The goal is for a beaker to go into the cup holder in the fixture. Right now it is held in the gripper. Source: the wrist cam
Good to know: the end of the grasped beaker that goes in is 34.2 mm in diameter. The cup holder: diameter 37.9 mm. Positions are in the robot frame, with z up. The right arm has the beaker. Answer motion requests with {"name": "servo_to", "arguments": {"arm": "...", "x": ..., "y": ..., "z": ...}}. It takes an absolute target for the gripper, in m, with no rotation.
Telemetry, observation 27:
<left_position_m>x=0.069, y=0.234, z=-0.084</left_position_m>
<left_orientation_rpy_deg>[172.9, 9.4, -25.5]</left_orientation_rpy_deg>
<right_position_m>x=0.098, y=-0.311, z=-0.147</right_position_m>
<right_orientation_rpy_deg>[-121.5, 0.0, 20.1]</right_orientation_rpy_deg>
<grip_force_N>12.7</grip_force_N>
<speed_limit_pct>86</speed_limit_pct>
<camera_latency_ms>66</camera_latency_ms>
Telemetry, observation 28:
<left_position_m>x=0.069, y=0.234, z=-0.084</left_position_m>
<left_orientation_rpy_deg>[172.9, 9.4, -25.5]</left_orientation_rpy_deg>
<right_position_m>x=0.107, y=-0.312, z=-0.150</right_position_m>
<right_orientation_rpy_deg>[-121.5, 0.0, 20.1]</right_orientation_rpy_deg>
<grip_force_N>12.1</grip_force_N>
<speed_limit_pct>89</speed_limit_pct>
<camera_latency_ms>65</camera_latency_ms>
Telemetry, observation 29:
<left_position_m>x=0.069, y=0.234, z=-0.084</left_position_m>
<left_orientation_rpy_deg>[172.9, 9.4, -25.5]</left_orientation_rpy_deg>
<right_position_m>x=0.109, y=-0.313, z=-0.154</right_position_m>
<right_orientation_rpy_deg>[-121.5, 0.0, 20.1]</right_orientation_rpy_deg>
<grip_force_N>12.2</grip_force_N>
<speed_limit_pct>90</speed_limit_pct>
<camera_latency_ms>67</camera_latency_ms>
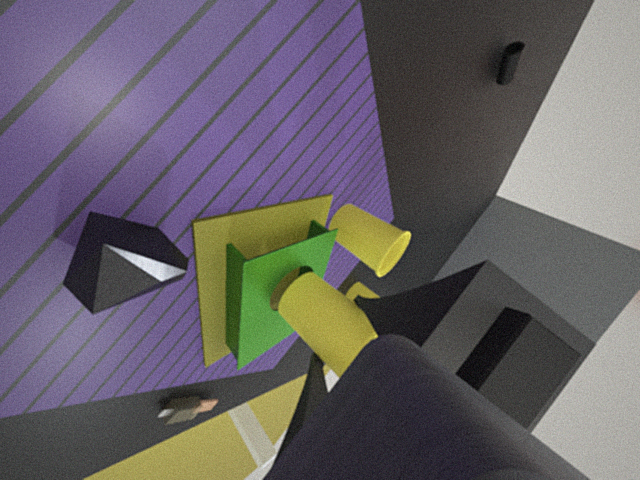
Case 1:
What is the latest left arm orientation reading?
[172.9, 9.4, -25.5]
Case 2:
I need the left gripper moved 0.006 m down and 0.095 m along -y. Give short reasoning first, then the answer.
Now at x=0.069, y=0.234, z=-0.084
Move by x=0.000, y=-0.095, z=-0.006
x: 0.069 + 0.000 = 0.069
y: 0.234 - 0.095 = 0.139
z: -0.084 - 0.006 = -0.090
=> {"name": "servo_to", "arguments": {"arm": "left", "x": 0.069, "y": 0.139, "z": -0.090}}
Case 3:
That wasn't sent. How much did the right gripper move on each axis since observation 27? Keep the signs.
x=0.011, y=-0.002, z=-0.007
